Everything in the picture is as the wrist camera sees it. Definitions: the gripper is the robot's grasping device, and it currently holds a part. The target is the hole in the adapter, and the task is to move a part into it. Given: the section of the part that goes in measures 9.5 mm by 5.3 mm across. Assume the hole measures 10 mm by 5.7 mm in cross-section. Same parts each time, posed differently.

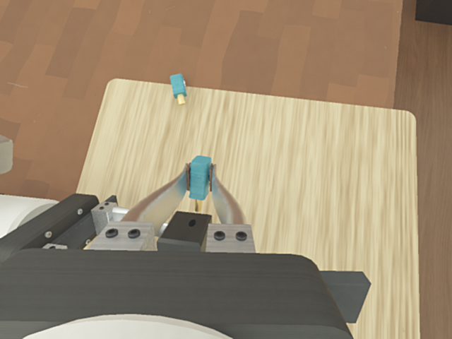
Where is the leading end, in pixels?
(198, 208)
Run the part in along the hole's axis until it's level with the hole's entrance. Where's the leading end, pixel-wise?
(198, 219)

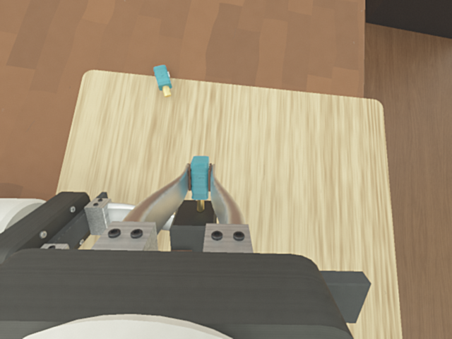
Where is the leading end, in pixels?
(200, 209)
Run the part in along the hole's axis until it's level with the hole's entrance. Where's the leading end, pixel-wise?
(200, 209)
